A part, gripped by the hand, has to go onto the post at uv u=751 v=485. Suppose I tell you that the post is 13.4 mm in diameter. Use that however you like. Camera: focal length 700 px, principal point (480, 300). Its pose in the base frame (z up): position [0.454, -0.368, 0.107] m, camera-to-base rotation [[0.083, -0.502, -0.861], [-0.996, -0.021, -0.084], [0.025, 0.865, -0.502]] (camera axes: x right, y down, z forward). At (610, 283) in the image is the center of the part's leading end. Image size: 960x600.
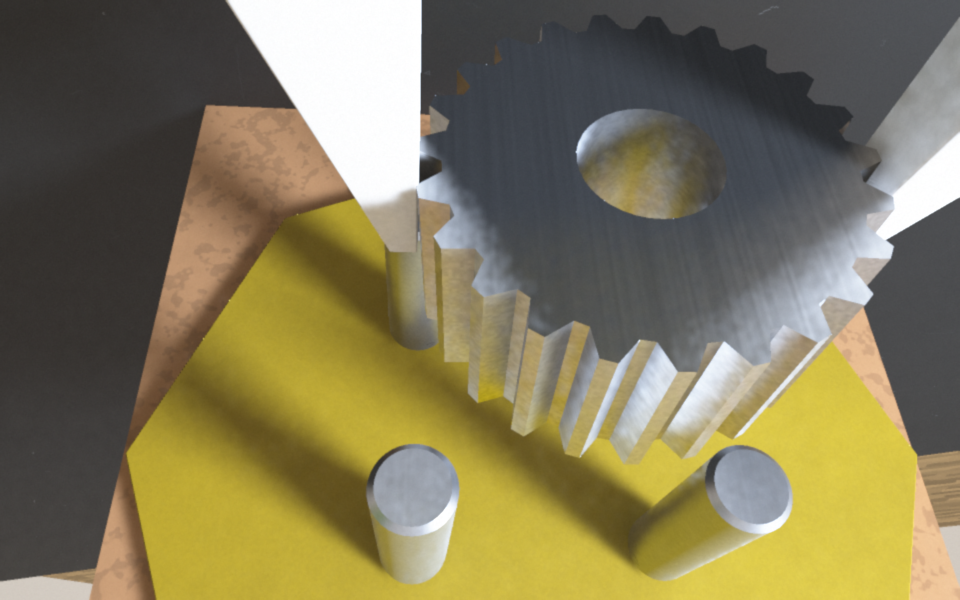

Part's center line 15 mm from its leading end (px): (635, 207)
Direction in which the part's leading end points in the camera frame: [-0.03, 0.54, 0.84]
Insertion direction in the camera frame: [-0.08, 0.50, 0.86]
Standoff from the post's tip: 25.9 mm
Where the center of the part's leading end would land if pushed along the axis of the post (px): (571, 368)
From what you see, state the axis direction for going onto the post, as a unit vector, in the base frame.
[-1.00, 0.00, 0.00]
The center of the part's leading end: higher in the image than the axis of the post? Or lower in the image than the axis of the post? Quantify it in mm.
18.4 mm higher
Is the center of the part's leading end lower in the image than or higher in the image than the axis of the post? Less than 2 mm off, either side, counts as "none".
Higher
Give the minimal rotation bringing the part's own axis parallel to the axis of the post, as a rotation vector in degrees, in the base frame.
[0, -3, -3]
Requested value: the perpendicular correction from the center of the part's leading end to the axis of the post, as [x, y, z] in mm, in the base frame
[0.0, -25.7, 19.0]
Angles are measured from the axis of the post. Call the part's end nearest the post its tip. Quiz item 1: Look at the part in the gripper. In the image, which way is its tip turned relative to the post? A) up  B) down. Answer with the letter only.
B
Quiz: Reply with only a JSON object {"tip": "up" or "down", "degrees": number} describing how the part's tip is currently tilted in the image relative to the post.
{"tip": "down", "degrees": 3}
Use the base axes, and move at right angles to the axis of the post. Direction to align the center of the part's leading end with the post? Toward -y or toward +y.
-y
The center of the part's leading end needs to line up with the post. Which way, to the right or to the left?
Right
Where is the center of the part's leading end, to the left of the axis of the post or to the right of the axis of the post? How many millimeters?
26.2 mm left
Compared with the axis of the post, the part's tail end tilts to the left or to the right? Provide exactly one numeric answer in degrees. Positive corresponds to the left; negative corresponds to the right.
3
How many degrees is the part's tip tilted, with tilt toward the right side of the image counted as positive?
3°
